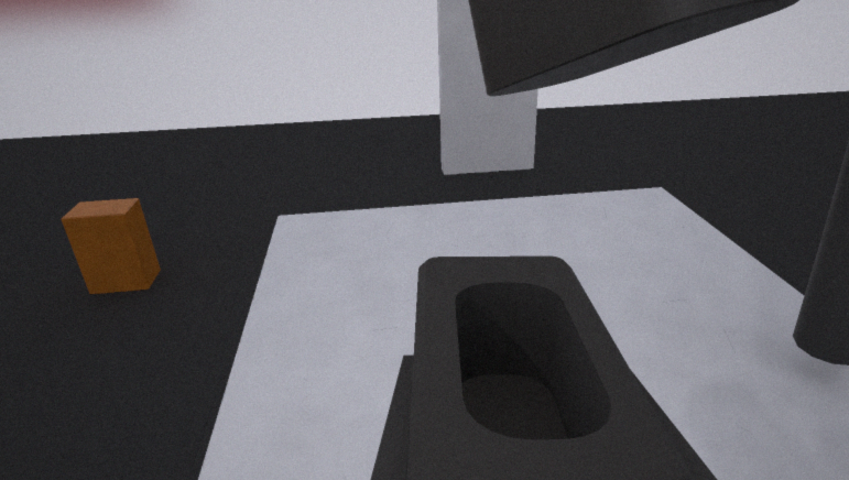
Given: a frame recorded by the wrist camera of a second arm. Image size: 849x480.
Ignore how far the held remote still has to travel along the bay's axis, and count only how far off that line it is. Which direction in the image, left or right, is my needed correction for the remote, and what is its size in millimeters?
Left, 9 mm

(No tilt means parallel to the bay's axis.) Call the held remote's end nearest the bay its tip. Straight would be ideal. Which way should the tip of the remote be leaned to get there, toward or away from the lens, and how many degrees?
Away from the lens, 9°

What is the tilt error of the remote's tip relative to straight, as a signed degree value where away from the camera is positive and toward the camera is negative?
-9°

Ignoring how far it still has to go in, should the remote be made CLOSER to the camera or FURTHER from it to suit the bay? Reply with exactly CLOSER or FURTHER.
CLOSER

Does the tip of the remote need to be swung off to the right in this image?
No.

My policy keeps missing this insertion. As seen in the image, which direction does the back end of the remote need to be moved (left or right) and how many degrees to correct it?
Right, 15 degrees
